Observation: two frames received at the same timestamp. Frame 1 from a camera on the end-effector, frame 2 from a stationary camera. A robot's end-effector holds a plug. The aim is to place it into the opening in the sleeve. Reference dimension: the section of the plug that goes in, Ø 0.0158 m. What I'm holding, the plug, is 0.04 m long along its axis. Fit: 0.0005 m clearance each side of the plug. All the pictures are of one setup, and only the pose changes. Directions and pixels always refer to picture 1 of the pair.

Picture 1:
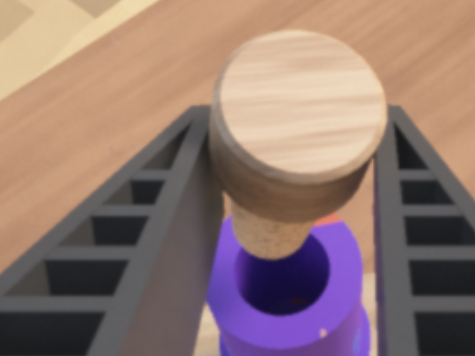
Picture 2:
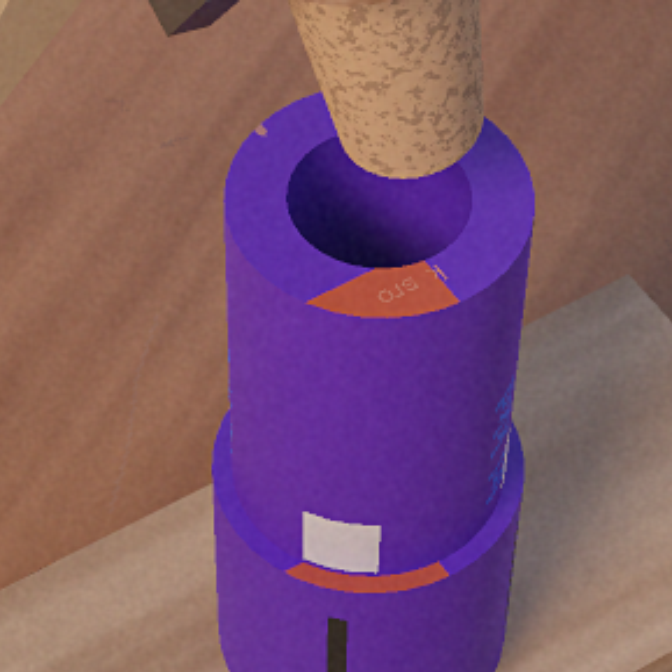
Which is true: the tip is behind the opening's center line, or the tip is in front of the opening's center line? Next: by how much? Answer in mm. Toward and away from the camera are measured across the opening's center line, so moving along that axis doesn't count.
Behind, 3.6 mm
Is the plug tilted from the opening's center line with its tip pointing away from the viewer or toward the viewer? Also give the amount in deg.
Away, 3 degrees
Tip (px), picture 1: [270, 222]
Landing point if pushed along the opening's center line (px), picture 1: [275, 251]

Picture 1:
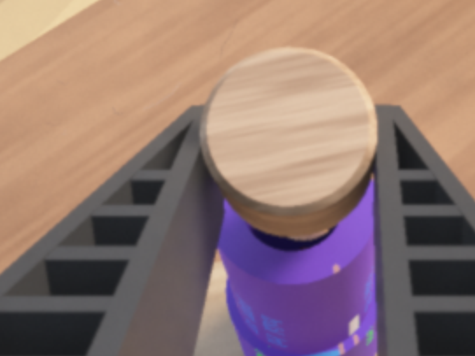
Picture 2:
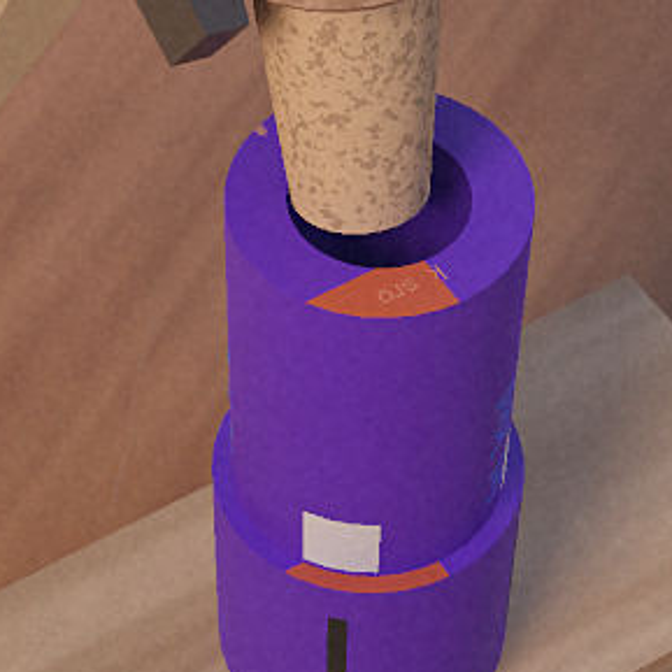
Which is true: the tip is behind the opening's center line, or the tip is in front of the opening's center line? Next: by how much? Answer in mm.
In front, 0.5 mm
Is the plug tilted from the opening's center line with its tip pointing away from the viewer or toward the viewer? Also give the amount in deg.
Away, 11 degrees
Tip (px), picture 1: [303, 202]
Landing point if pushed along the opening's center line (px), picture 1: [303, 206]
